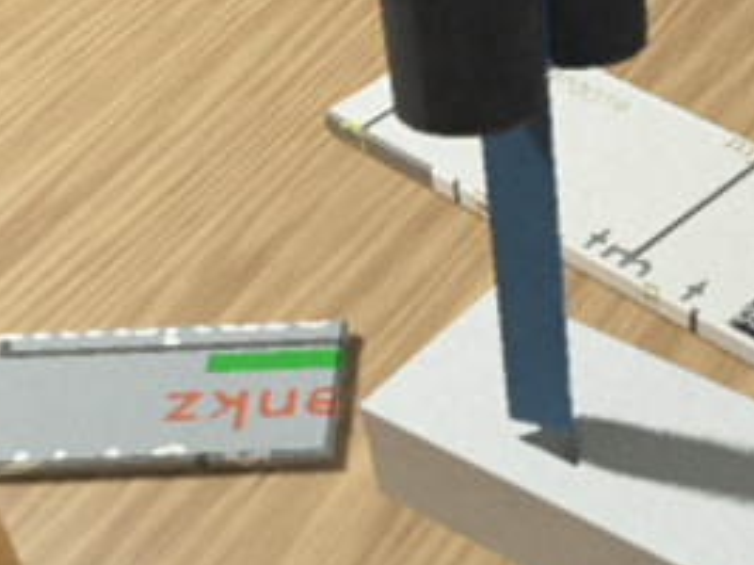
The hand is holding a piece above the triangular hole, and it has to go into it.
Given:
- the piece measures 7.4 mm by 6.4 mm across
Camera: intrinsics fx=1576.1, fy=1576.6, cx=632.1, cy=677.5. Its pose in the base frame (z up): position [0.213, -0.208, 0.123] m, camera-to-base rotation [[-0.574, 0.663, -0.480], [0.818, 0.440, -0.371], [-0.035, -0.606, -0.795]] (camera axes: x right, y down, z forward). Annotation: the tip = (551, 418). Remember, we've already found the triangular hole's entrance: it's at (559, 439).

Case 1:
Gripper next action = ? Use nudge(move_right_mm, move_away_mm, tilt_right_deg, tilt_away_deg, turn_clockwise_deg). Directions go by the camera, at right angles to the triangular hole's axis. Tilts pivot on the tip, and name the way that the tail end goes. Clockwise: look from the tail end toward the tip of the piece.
nudge(0.6, -0.6, -1, -15, 7)
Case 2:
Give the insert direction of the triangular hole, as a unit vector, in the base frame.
[0.00, 0.00, -1.00]
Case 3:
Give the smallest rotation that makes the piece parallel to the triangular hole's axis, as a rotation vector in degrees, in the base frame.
[-9, 12, 0]
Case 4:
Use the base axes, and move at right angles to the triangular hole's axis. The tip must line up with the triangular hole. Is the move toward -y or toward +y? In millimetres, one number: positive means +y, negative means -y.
0.9
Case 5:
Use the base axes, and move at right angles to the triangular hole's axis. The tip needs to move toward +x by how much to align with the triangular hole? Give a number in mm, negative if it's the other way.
0.1
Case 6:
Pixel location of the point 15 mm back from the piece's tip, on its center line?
(539, 275)
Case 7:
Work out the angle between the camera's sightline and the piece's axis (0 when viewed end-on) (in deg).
61°
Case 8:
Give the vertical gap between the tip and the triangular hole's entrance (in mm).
2.2 mm
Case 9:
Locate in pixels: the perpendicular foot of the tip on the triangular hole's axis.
(558, 422)
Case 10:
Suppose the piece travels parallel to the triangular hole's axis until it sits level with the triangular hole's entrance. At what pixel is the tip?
(553, 435)
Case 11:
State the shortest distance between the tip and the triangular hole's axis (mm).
0.9 mm
